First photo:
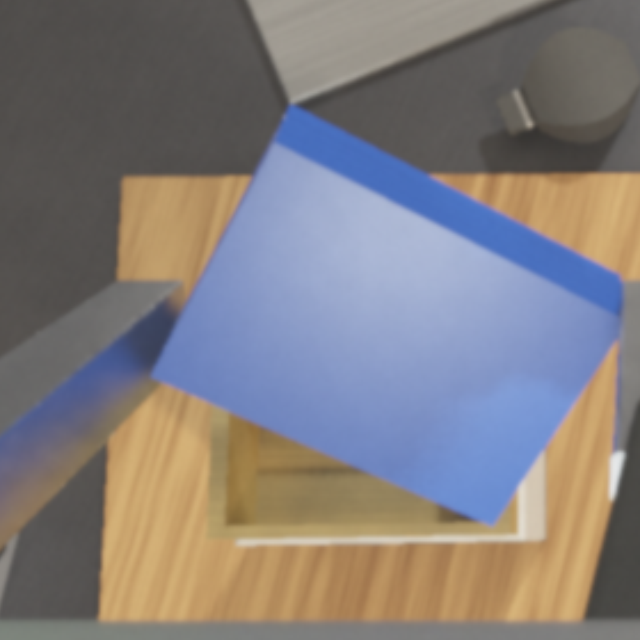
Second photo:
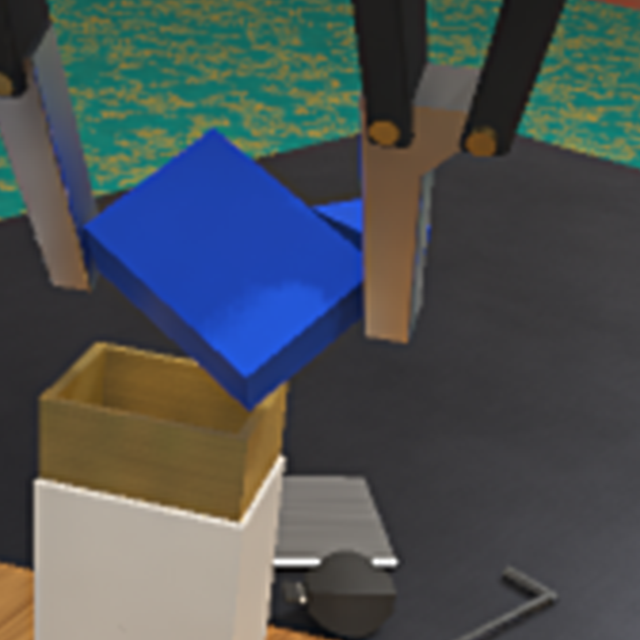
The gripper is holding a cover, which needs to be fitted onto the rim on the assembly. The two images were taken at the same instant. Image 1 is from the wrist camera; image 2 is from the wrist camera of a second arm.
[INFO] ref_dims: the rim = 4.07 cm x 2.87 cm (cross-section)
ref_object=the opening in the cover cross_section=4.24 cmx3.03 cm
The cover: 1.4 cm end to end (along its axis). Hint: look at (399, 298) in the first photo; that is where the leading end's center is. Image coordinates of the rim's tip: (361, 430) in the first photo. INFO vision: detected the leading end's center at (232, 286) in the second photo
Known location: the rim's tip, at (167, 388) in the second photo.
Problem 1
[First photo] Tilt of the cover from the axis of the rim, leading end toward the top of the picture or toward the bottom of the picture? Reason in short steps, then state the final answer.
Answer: Leading end at (399, 298)
10 mm back along its center line: (393, 335)
If it were straight, that would be at (386, 284)
The difference has a component of 48.7 px toward the bottom of the picture
At about 8.28 px/mm, that's 48.7 / 8.28 = 5.9 mm
Its rear end leans asin(5.9 / 10) = 36° that way, so its leading end points toward the top of the picture
Answer: up

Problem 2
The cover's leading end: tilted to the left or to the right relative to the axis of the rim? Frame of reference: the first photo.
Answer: left

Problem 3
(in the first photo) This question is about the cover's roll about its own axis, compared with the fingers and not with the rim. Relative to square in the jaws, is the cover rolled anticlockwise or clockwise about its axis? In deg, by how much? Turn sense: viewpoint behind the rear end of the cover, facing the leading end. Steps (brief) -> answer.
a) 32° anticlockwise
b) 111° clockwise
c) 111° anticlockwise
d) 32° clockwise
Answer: Across its leading end, its midline runs from (230, 217) to (554, 373)
Square in the fingers, that would run from (215, 306) to (578, 290)
So it's rolled about 32° clockwise
Answer: d

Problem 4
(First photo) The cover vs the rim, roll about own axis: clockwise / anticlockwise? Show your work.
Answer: Across its leading end, its midline runs from (230, 217) to (554, 373)
Matched to the rim, that would run from (215, 302) to (578, 295)
So it's rolled about 30° clockwise
Answer: clockwise

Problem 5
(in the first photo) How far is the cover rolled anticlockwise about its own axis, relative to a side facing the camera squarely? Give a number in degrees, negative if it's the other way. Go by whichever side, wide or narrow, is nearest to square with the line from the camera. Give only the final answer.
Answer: -20

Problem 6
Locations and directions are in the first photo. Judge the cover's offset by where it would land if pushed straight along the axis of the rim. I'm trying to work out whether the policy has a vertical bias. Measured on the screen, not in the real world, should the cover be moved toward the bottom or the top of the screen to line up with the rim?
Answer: Bottom

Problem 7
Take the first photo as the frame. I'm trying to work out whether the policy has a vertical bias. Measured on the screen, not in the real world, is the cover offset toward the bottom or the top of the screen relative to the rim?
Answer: Top
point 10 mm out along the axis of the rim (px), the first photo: (347, 424)
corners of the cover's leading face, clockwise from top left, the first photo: (291, 103), (620, 273), (492, 467), (174, 323)
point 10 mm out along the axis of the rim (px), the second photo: (170, 340)
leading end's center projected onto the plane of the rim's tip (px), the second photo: (226, 365)
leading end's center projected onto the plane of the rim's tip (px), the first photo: (417, 319)

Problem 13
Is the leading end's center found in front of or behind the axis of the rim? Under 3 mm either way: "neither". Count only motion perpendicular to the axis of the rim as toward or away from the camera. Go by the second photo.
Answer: behind
